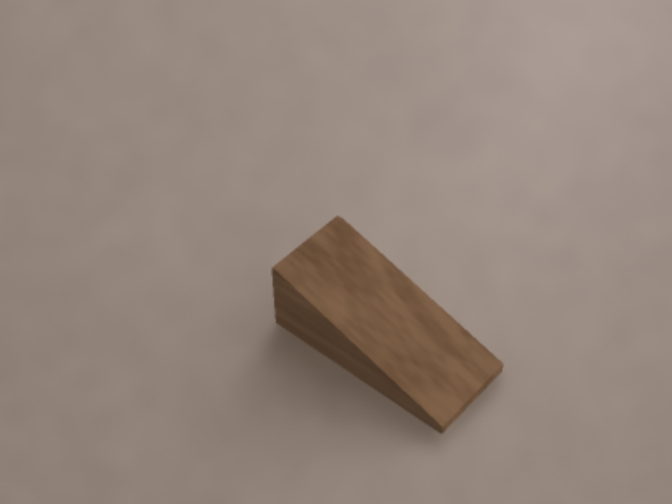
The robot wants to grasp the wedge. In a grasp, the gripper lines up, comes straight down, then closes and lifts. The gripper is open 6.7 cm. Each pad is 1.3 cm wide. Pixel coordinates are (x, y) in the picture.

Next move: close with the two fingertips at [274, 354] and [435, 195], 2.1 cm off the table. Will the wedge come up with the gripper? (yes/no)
no
